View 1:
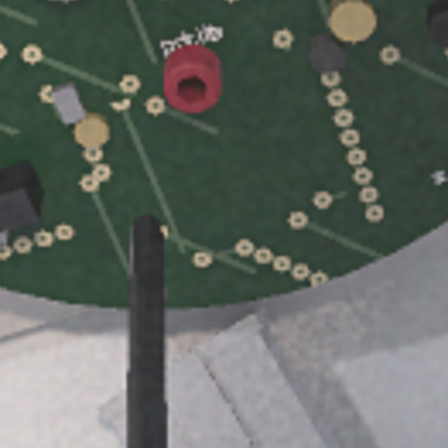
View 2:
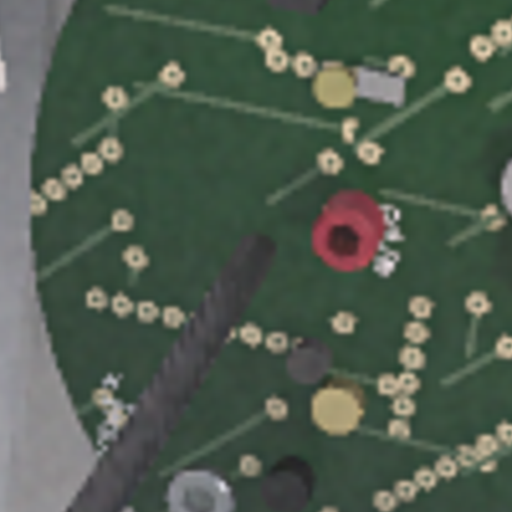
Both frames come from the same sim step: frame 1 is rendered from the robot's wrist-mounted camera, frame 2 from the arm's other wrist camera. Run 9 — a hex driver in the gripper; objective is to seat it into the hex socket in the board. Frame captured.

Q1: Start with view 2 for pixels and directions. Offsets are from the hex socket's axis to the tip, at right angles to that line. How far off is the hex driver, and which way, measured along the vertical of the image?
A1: 5.5 mm toward the top
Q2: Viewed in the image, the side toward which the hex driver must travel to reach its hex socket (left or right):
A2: Right
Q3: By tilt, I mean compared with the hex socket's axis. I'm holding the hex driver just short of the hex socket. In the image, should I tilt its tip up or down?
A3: Down
